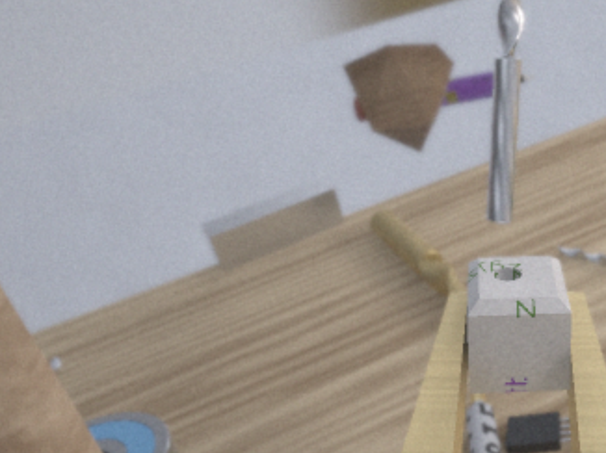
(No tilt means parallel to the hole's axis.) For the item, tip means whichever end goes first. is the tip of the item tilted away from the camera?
no

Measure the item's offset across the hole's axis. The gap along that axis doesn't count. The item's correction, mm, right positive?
1.2 mm

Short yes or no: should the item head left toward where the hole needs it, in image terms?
No

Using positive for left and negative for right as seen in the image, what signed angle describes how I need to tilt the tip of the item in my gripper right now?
-4°

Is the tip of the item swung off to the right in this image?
No.

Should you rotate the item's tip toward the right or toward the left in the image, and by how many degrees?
Toward the right, 4°

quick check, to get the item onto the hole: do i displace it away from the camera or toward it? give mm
away from the camera, 3.2 mm

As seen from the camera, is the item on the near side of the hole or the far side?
near
